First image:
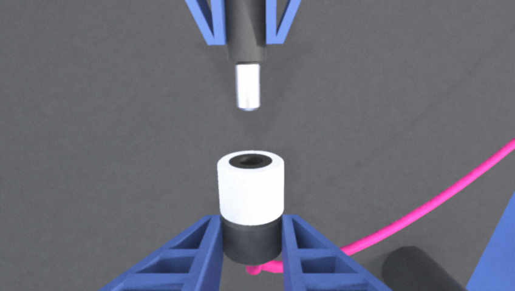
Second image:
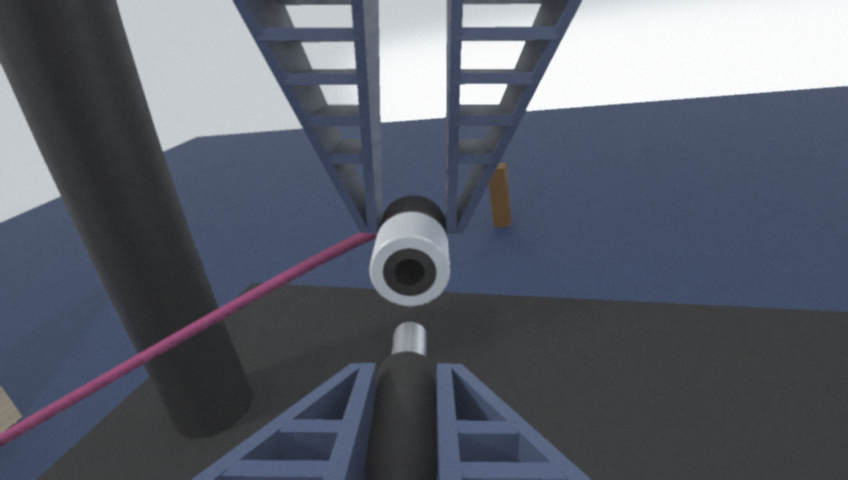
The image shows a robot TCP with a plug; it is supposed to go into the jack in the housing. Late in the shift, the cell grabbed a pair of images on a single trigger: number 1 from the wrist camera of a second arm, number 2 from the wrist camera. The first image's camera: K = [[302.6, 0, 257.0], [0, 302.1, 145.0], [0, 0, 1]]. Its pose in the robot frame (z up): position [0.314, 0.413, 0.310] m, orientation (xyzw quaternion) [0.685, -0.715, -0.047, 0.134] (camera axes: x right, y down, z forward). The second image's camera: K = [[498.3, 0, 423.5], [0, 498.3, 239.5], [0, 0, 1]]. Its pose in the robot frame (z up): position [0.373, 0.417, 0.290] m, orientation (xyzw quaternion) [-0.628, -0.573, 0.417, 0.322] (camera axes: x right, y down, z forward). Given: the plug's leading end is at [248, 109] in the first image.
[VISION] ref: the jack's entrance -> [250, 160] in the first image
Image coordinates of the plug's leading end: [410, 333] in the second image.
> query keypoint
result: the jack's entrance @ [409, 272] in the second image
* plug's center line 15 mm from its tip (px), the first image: [246, 41]
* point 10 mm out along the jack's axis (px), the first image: [249, 117]
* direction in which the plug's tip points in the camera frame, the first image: [0.02, 0.95, 0.31]
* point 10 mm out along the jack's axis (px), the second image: [407, 300]
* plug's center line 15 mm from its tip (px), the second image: [406, 393]
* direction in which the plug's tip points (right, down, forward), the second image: [0.01, -0.40, 0.92]
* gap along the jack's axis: 10.8 mm
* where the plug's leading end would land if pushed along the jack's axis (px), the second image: [412, 300]
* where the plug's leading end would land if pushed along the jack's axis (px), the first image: [249, 152]
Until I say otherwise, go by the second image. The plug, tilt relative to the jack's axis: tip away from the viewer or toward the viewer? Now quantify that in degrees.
0°
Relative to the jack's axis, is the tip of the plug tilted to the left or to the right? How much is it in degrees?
0°
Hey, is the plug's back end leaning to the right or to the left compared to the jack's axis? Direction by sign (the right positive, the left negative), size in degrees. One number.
0
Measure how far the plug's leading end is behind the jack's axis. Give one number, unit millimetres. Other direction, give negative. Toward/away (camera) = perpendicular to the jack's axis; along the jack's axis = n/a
+5.9
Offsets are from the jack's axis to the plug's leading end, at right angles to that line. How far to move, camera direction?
5.9 mm toward the camera.
